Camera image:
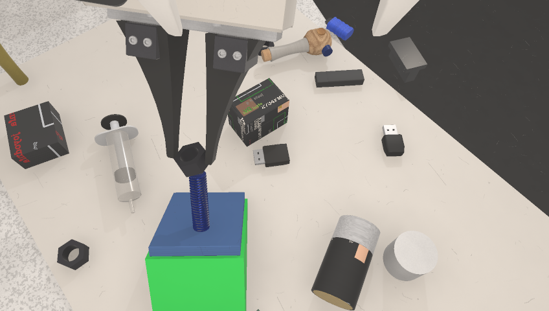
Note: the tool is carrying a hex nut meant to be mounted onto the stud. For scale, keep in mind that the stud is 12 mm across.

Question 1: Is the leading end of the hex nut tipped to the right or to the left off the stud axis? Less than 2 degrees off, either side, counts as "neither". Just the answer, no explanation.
Right
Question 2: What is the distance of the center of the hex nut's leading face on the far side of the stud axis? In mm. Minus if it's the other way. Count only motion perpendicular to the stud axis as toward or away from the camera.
-2
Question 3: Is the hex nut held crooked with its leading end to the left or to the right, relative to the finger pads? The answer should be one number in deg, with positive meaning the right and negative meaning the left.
19
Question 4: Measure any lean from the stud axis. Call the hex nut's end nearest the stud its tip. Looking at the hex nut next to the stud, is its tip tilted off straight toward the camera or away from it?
Its tip is tilted off away from the camera.
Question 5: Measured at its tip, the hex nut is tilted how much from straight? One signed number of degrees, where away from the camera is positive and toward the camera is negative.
+20°
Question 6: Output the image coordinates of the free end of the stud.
(197, 173)
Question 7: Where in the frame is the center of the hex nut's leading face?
(195, 164)
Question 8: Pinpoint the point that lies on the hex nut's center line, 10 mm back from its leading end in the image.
(189, 154)
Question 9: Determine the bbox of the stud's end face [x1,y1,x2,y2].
[188, 169, 206, 177]
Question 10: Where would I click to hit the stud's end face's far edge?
(197, 169)
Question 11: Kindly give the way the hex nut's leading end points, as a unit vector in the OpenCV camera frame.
[0.28, 0.66, 0.69]
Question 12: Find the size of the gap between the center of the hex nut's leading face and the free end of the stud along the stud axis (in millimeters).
7 mm
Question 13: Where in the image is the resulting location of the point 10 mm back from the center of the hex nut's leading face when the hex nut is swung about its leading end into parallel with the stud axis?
(194, 150)
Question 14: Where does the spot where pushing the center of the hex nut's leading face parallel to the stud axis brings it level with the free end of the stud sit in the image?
(196, 174)
